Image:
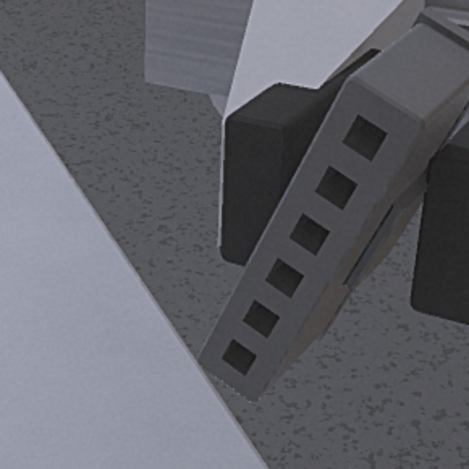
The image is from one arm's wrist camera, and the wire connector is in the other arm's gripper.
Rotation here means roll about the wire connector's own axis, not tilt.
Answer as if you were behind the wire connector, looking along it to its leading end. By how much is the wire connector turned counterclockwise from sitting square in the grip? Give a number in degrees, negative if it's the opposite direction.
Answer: +23

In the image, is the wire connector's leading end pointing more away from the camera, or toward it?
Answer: toward

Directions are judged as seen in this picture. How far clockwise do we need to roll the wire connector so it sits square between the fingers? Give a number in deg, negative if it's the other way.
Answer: -23
